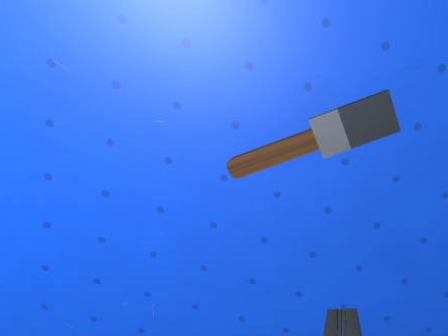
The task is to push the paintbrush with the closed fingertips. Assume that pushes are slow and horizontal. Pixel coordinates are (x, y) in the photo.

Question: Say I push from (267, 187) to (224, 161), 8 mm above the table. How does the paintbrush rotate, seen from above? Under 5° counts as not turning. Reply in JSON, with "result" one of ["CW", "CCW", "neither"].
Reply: {"result": "CW"}
